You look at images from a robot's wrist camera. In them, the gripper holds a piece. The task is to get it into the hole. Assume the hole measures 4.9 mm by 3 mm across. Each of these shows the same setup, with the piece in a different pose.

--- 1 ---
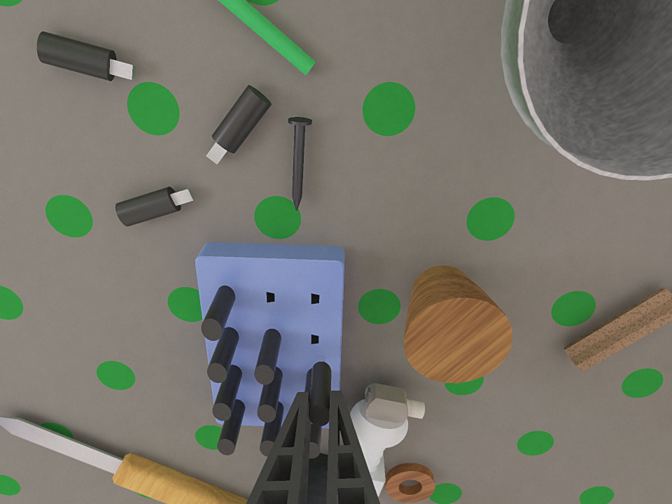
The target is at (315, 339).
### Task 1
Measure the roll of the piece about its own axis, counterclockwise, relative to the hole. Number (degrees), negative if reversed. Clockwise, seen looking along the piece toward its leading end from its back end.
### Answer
4
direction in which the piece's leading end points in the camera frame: [0.00, -0.45, 0.89]

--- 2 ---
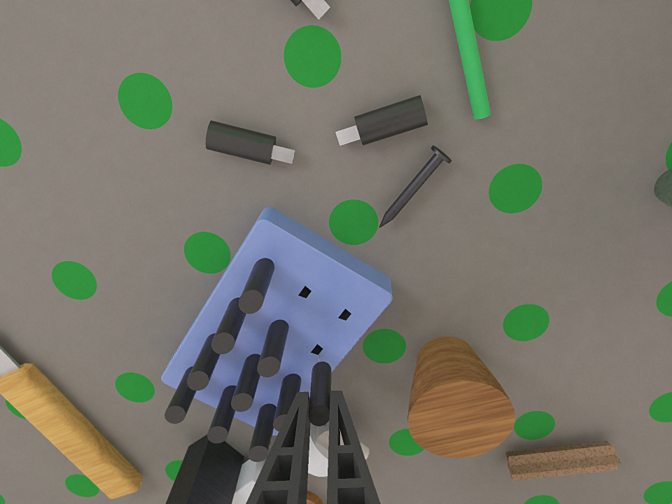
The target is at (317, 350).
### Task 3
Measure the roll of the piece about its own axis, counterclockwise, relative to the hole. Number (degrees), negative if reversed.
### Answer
23
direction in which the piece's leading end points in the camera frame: [0.00, -0.45, 0.89]

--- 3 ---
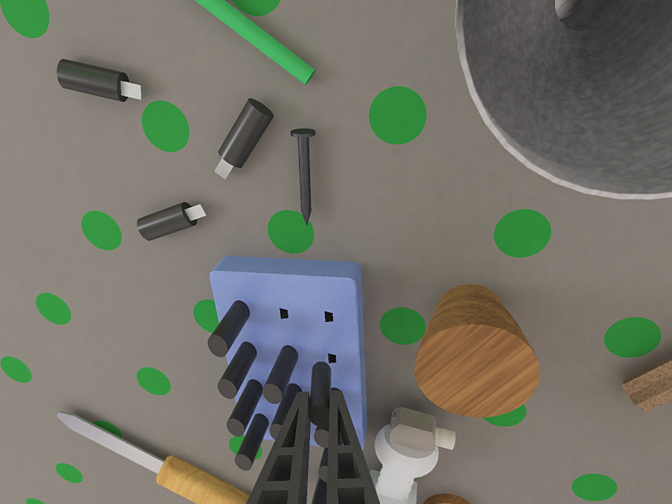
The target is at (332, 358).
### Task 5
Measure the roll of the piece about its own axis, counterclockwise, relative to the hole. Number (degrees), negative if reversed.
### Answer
0
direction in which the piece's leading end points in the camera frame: [0.00, -0.45, 0.89]

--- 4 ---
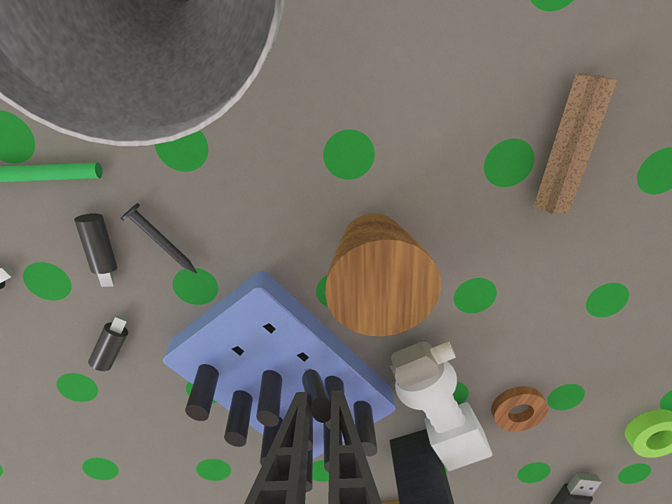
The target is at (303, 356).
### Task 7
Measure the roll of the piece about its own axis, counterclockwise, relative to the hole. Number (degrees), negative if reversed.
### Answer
-23
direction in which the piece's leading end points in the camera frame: [-0.20, -0.18, 0.96]

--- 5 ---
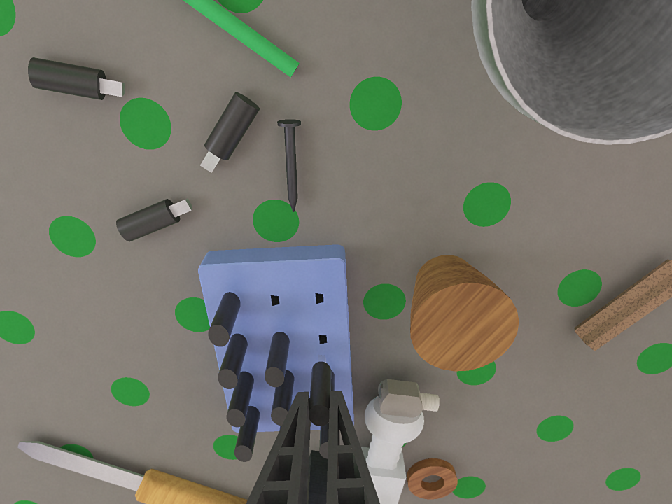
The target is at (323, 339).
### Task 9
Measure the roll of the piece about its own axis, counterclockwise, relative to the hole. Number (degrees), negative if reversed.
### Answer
0
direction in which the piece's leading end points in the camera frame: [0.00, -0.45, 0.89]

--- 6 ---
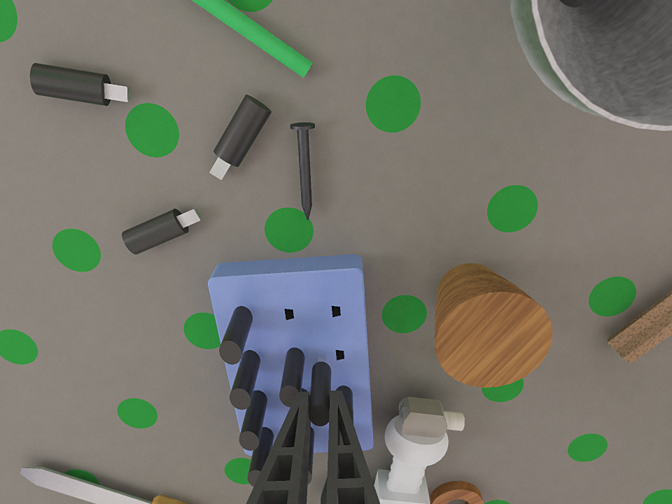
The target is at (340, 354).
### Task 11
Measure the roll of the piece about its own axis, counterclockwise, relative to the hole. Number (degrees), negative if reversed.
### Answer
-1
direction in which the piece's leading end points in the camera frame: [0.00, -0.45, 0.89]

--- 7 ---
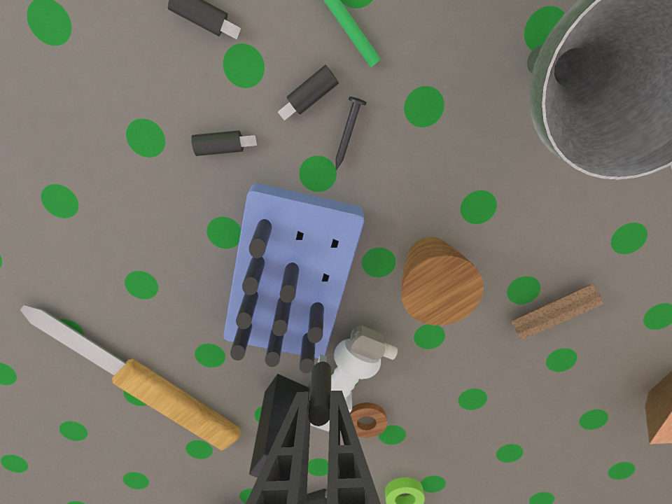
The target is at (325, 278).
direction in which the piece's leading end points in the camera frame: [0.00, -0.45, 0.89]

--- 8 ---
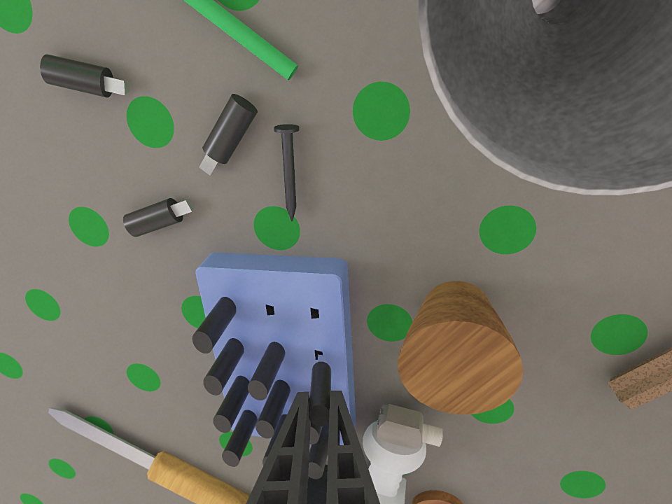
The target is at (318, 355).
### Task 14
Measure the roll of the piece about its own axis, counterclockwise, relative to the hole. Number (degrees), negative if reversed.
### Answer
0
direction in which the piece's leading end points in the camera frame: [0.00, -0.45, 0.89]
